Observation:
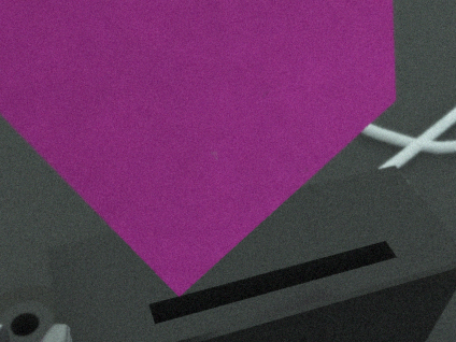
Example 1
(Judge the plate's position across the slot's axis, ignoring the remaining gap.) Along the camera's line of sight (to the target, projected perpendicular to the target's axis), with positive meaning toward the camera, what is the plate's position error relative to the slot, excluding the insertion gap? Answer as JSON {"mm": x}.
{"mm": -2.9}
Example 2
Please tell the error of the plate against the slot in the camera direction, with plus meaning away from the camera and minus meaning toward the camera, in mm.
+2.9 mm
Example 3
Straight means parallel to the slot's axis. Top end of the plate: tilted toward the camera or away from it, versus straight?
Toward
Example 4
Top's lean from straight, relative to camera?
15° toward the camera.
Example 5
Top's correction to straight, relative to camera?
15° away from the camera.
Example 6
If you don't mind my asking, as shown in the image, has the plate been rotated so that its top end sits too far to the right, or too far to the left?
Its top end sits 16° too far to the left.
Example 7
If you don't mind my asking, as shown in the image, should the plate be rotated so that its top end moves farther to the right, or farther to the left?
Its top end should move 16° farther to the right.
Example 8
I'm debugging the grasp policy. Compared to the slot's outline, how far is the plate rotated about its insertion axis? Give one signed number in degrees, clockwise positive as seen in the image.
-19°
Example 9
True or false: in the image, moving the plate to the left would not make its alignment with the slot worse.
False
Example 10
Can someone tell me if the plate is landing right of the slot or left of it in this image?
It's landing left of it.
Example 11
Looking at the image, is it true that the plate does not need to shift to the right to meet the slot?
No
